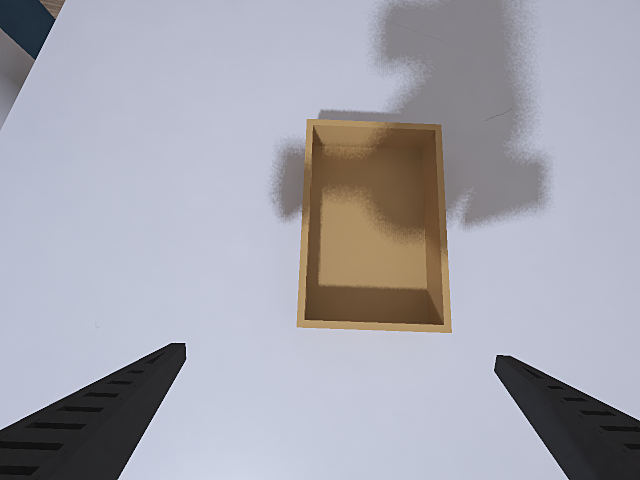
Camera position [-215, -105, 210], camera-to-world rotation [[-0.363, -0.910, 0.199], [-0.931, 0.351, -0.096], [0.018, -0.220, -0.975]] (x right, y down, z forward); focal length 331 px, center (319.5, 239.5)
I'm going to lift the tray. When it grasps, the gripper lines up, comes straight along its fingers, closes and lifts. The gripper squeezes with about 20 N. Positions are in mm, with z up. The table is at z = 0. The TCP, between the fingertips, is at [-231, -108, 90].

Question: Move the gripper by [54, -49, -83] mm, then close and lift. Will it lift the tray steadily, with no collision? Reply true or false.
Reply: true

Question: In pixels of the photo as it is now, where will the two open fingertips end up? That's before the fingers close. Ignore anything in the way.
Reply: [286, 224] and [454, 231]

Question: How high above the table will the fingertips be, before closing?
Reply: 7 mm

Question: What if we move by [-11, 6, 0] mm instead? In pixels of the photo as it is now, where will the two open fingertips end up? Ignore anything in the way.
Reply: [176, 390] and [493, 402]

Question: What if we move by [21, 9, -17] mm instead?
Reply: [164, 304] and [428, 314]
